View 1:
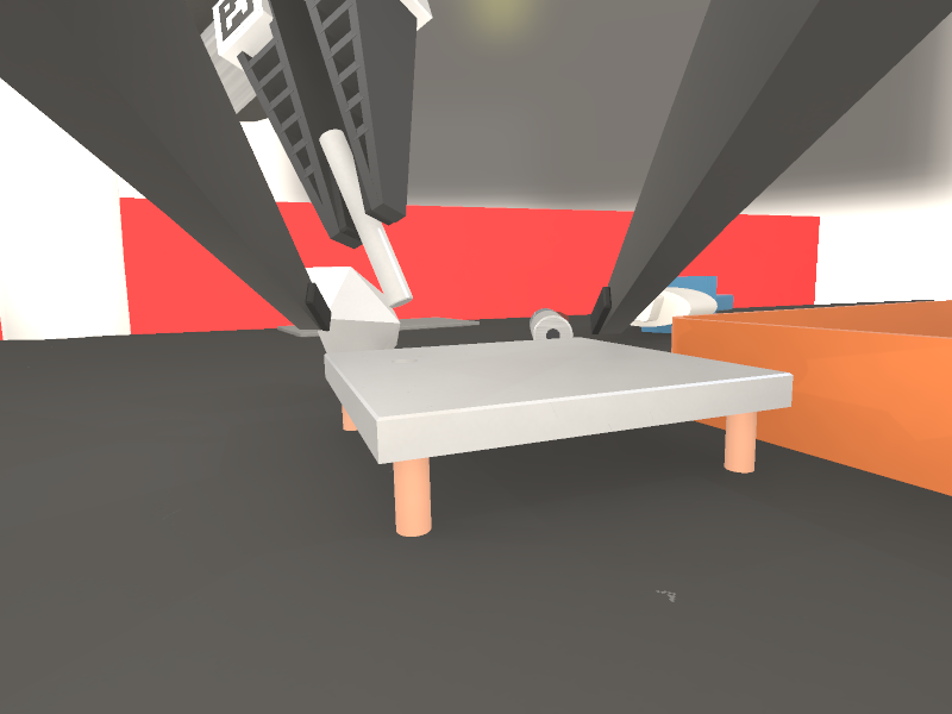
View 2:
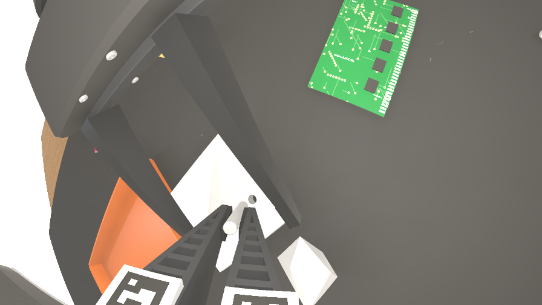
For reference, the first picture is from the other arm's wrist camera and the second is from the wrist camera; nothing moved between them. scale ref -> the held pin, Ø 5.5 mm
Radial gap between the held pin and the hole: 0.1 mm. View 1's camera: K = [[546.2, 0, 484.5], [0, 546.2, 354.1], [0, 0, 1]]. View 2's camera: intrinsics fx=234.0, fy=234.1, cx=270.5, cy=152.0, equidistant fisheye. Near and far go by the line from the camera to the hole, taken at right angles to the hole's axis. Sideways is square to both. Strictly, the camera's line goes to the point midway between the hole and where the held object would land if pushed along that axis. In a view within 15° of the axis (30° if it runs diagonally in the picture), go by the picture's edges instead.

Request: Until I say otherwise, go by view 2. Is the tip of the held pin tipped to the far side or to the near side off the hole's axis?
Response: Far side
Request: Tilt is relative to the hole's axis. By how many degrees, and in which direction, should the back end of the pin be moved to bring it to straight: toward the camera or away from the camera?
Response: 23°, away from the camera
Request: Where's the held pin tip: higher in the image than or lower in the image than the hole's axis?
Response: Lower
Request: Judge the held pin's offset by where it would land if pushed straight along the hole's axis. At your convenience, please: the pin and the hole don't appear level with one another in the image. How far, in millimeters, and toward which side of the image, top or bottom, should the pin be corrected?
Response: Toward the top, 2.1 mm
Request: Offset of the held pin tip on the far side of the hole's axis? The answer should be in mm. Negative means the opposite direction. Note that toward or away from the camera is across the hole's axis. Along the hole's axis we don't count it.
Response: -0.5
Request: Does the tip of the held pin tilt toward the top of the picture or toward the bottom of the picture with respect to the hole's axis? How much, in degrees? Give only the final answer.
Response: Up, 9°
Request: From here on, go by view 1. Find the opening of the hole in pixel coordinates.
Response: (404, 361)
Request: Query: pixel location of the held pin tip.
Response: (401, 303)
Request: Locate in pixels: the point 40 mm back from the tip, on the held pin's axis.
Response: (331, 136)
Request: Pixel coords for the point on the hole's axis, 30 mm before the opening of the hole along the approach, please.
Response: (399, 218)
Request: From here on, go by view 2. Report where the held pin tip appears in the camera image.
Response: (243, 206)
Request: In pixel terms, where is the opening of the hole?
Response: (252, 199)
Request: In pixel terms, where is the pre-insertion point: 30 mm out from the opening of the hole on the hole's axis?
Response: (221, 207)
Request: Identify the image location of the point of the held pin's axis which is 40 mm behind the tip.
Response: (229, 228)
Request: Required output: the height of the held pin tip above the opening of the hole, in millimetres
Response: 12.3 mm
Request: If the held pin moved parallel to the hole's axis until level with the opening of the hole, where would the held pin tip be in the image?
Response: (254, 202)
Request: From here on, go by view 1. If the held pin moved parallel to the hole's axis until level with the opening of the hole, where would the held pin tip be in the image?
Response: (403, 359)
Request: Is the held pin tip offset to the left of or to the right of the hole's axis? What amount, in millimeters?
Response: Left, 0.2 mm
